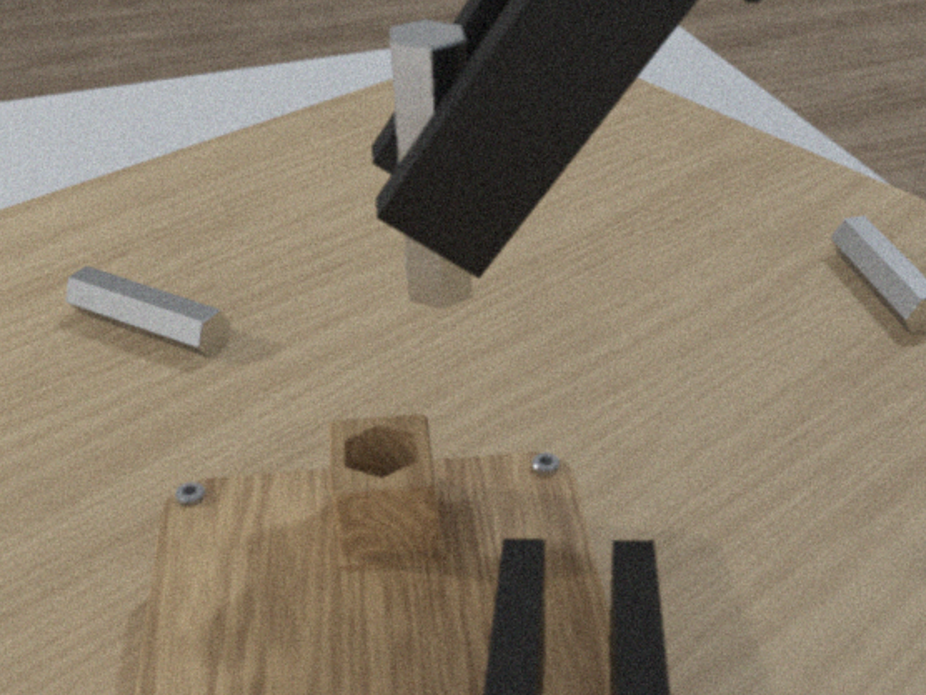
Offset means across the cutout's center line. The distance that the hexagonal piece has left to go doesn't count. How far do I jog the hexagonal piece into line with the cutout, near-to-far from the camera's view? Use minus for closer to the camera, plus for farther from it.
-18.6 mm
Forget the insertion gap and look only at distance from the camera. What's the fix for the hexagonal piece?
Move it toward the camera.
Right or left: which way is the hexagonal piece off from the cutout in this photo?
It's off to the right.
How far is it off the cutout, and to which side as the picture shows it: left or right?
13.1 mm to the right
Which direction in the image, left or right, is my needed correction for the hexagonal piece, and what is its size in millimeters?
Left, 13.1 mm
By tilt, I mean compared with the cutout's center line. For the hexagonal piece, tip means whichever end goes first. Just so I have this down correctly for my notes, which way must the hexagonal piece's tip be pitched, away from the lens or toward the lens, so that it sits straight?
Away
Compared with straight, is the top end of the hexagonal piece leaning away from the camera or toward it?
Away
